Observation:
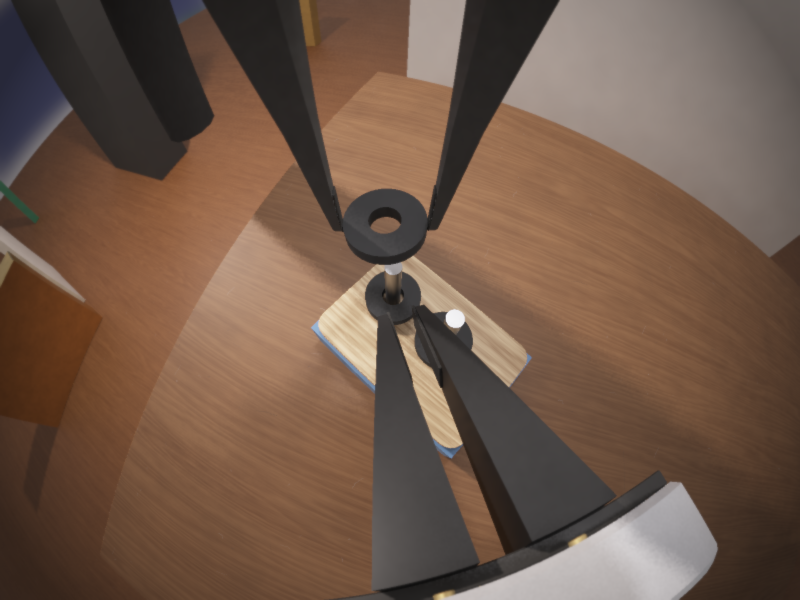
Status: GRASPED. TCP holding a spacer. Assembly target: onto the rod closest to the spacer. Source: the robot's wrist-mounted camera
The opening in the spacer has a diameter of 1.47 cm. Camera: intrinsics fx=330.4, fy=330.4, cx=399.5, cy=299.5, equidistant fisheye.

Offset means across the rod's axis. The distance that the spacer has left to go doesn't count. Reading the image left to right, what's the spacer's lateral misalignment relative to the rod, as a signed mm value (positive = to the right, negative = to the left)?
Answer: -4 mm

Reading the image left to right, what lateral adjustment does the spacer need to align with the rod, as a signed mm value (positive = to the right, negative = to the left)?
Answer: +4 mm

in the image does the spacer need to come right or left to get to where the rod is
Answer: right
